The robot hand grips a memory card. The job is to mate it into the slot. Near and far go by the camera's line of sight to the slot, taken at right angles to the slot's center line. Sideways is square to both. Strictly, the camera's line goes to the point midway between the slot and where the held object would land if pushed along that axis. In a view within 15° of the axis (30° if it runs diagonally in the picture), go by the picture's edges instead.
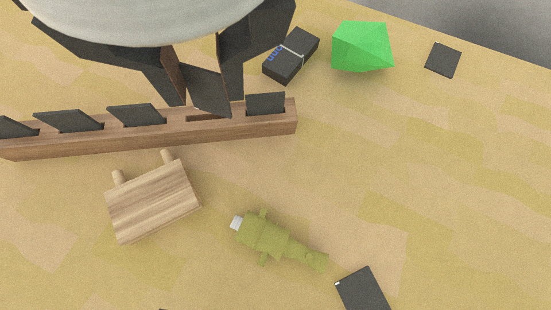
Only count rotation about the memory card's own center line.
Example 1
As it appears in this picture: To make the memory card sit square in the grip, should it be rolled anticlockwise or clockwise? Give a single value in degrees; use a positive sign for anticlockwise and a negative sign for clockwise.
27
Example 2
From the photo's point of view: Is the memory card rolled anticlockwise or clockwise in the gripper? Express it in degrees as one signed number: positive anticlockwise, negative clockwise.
-27
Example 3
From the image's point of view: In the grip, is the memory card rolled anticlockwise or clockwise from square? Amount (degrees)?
27° clockwise
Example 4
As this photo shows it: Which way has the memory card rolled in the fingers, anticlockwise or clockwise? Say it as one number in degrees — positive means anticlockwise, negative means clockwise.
-27
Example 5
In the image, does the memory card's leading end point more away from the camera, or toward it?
Away
